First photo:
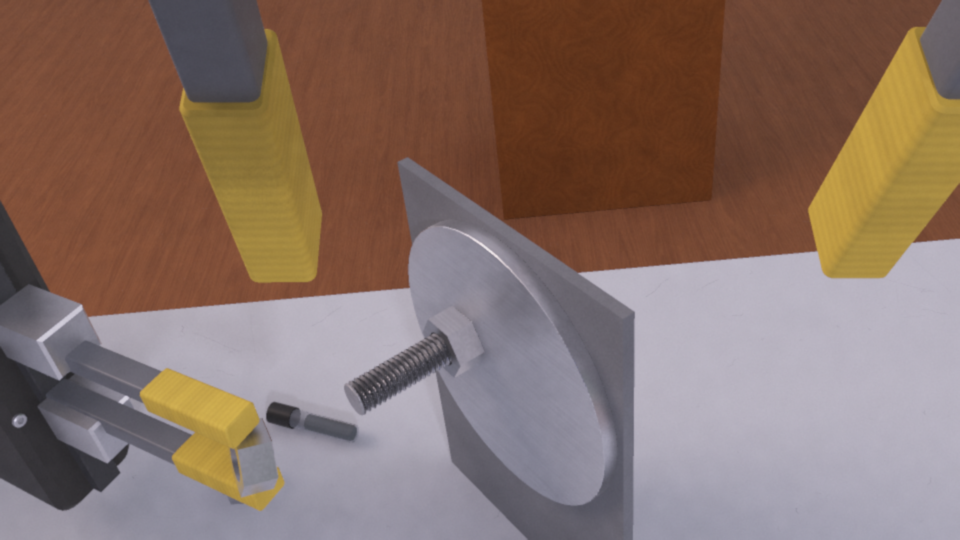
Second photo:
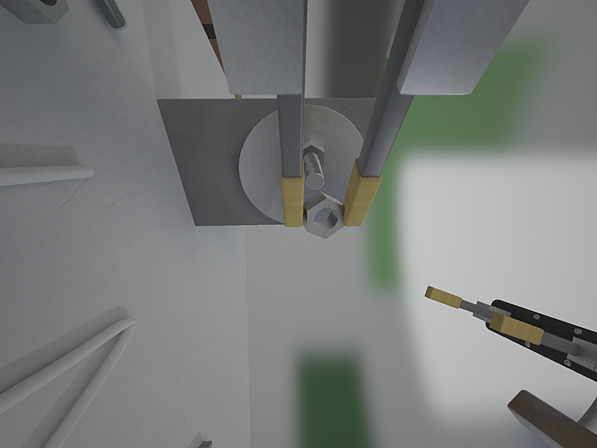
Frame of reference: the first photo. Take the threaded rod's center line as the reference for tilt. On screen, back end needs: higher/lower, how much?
Lower, 16°
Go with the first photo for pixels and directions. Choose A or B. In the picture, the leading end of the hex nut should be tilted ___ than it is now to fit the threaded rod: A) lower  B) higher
B
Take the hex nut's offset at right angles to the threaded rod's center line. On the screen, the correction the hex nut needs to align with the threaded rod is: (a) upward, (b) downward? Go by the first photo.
(a) upward
